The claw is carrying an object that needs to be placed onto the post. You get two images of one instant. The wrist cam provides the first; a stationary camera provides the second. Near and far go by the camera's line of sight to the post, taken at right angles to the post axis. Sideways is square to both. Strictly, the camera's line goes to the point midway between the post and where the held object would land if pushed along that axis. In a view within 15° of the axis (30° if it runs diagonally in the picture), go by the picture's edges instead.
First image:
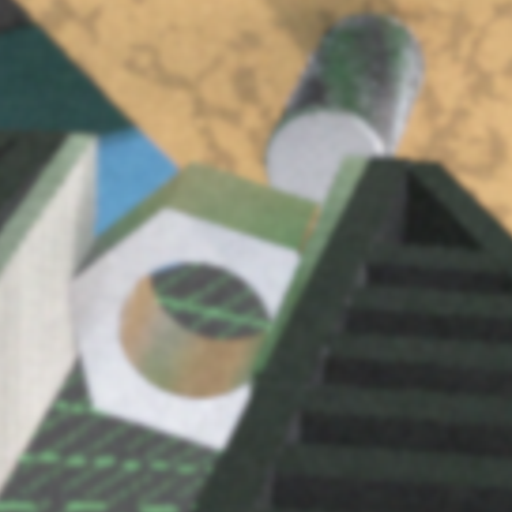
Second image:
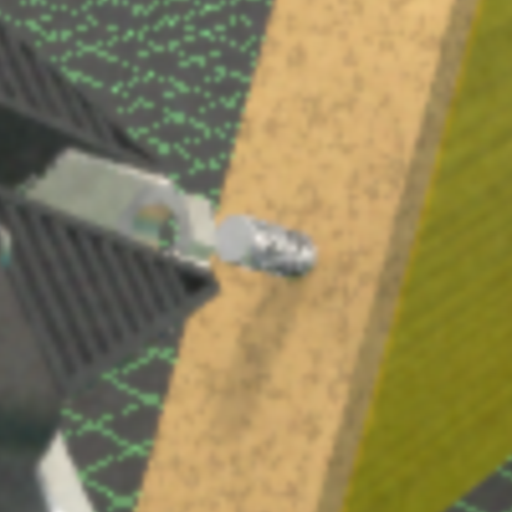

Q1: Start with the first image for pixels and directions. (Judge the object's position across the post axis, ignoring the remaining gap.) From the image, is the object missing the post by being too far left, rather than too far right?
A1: Yes

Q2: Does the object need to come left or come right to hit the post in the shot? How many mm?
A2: Right, 2.0 mm

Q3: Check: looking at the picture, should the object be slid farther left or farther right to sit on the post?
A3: Farther right
